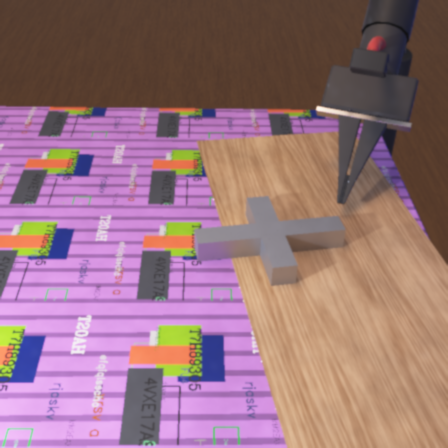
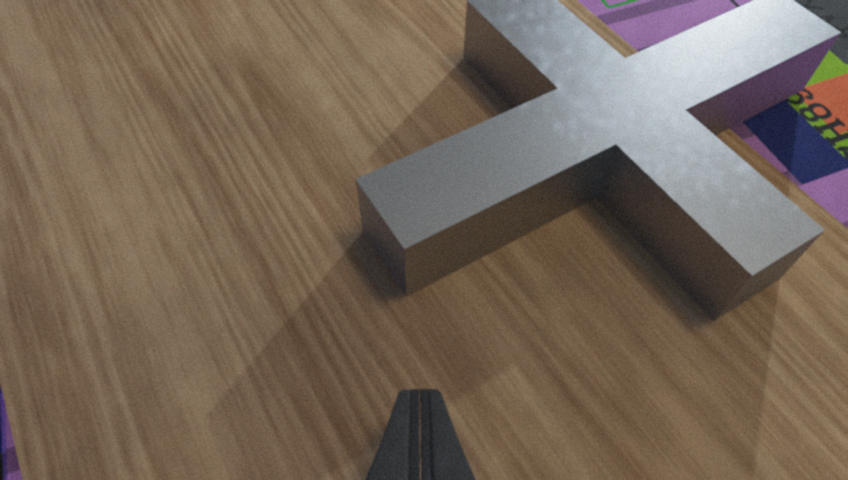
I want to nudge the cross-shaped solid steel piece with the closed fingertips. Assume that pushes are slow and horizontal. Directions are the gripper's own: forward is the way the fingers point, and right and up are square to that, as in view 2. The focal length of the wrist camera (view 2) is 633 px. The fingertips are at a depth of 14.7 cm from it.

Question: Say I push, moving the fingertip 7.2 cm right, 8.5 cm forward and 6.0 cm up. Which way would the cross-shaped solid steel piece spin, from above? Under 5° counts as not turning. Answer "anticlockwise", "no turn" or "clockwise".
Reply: no turn

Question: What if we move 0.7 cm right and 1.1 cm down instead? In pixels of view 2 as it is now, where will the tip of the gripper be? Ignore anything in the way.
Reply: (450, 434)

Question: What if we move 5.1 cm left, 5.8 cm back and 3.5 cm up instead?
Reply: (14, 431)

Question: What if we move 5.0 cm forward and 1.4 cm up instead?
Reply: (418, 257)

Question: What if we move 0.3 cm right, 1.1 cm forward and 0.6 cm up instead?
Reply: (432, 349)

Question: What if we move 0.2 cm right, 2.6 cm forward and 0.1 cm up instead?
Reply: (426, 337)
